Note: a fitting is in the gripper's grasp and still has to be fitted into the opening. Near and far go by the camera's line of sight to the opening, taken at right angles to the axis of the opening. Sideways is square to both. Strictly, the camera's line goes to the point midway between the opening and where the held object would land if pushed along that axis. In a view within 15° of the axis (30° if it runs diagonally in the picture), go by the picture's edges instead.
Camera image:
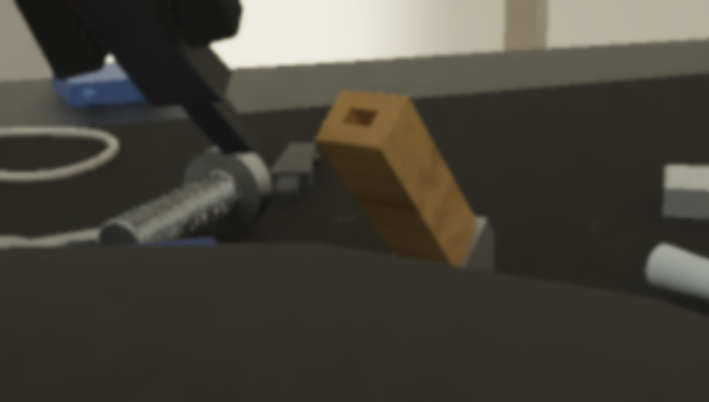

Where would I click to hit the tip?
[241, 146]
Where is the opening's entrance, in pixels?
[359, 117]
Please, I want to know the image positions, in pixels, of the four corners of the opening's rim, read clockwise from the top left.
[350, 107], [378, 110], [370, 127], [341, 123]
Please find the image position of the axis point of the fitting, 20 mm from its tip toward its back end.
[178, 72]
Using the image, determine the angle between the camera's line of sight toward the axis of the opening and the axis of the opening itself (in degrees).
47
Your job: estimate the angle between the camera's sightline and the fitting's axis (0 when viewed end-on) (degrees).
45
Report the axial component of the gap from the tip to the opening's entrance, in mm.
23.8
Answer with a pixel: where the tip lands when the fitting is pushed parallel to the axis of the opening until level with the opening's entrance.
[304, 227]
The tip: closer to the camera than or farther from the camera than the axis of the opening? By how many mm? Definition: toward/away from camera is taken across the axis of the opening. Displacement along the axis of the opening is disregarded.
15.5 mm closer
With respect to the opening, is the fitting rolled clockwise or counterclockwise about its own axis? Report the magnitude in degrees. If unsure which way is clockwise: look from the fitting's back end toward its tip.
13° counterclockwise
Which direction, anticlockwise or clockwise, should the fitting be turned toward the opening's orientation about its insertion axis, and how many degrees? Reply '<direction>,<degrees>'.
clockwise,13
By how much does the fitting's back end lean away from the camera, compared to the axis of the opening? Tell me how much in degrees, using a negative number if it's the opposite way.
-4
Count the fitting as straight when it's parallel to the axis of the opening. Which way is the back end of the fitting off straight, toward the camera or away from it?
Toward the camera, by 4°.
